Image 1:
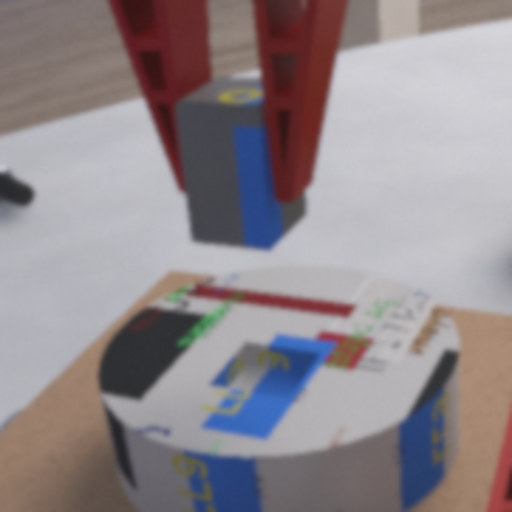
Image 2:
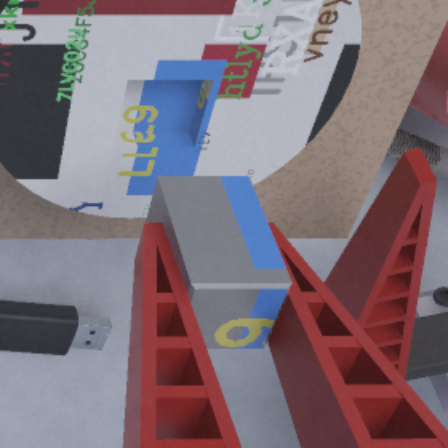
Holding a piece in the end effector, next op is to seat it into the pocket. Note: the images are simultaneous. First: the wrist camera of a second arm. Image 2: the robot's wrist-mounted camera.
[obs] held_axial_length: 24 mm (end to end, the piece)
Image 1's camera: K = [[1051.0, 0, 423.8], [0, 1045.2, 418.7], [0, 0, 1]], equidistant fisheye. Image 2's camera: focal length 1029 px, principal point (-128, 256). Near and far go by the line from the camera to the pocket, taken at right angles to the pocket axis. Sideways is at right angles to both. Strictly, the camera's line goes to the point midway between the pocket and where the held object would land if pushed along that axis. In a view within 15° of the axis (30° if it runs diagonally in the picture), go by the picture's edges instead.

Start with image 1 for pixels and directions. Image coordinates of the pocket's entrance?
(265, 368)
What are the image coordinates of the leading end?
(250, 230)
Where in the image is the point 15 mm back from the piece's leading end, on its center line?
(242, 144)
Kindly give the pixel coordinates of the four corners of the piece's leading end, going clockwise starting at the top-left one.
(196, 243), (232, 211), (302, 218), (269, 251)
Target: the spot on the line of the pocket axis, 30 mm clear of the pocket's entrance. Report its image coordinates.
(249, 210)
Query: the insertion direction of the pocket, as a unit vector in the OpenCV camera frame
[0.01, 0.82, 0.58]
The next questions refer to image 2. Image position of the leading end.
(192, 207)
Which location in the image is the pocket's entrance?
(162, 114)
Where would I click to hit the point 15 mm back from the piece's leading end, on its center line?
(214, 274)
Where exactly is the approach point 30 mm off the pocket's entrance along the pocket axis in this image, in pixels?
(201, 230)
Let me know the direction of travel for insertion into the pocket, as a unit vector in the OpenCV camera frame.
[-0.01, -0.71, 0.71]
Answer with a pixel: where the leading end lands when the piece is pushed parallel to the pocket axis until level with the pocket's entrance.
(159, 109)
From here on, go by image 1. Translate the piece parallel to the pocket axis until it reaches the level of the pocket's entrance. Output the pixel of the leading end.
(264, 364)
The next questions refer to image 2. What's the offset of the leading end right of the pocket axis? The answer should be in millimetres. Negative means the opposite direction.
-0.2
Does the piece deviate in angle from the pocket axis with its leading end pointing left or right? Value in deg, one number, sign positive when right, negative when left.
0.0
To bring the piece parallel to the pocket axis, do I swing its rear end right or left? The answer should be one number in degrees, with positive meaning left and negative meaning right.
0.0
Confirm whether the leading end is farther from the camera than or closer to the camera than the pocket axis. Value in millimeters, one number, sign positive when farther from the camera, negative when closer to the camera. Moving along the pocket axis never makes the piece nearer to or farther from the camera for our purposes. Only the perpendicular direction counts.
-1.4
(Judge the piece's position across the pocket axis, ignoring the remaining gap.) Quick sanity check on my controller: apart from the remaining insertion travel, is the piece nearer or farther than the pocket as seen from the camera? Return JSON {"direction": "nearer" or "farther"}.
{"direction": "nearer"}
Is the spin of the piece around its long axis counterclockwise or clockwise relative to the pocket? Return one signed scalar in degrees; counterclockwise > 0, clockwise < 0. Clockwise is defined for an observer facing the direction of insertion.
0.0
